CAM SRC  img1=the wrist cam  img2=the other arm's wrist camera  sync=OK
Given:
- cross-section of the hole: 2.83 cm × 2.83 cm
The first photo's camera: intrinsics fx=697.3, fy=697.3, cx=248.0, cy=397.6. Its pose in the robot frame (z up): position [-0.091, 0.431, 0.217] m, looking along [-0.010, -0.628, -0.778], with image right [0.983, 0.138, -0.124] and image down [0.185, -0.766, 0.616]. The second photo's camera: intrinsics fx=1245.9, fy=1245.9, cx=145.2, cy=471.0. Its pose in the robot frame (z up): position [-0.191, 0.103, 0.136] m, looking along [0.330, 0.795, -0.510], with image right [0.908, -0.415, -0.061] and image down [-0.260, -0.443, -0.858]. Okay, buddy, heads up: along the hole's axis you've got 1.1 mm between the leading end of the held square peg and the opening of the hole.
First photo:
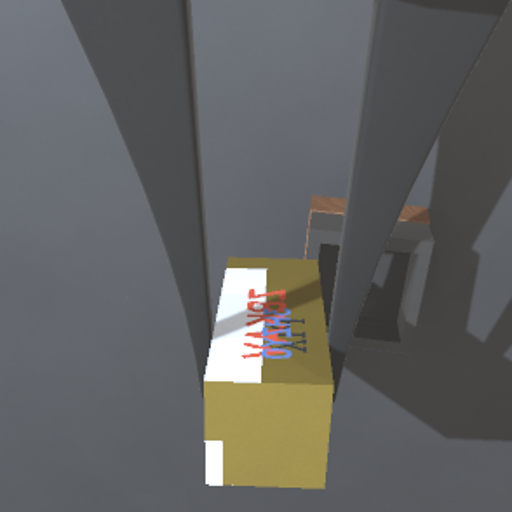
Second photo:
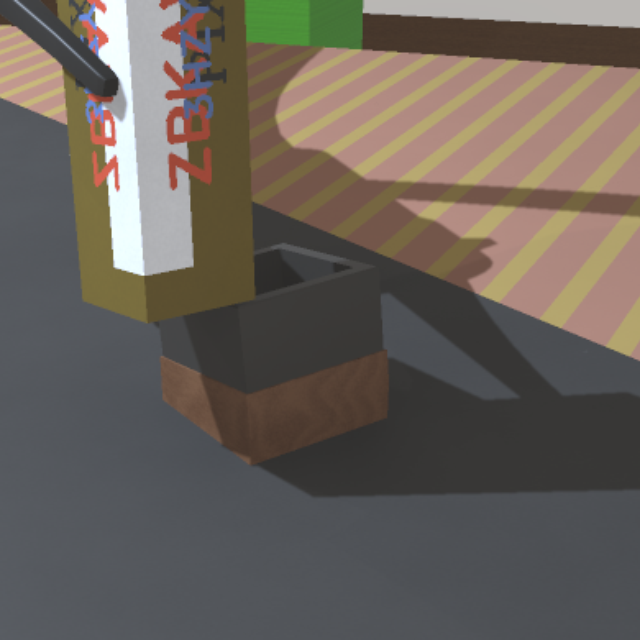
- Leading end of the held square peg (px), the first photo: [271, 299]
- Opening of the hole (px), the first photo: [361, 294]
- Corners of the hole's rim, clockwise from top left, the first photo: [320, 243], [419, 253], [400, 342], [308, 332]
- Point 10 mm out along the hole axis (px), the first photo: [362, 307]
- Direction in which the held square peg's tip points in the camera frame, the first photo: [0.04, -0.51, 0.86]
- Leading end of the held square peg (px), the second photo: [167, 300]
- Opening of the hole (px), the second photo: [262, 272]
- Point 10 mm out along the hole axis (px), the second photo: [258, 227]
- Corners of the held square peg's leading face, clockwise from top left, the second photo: [82, 300], [185, 279], [255, 299], [147, 323]
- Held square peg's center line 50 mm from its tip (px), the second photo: [152, 46]
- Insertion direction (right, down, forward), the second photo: [0.13, 0.91, 0.40]
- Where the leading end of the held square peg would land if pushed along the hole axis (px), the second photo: [168, 305]
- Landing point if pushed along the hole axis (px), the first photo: [271, 298]

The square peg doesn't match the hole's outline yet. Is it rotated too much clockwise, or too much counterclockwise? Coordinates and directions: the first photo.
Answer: It's rotated too much counterclockwise.

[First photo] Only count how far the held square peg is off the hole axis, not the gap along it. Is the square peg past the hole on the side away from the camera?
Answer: Yes

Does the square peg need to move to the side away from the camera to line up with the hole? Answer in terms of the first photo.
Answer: No

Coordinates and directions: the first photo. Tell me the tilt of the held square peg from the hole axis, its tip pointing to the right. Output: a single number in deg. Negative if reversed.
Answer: -4.2

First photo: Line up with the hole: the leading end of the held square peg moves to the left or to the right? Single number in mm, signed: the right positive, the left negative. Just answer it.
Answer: 27

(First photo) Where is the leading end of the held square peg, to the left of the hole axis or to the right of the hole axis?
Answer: Left

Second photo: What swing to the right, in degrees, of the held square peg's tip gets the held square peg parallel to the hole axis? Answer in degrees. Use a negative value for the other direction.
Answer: 3.6

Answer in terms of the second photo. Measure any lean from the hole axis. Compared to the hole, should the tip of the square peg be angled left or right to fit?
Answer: Right.
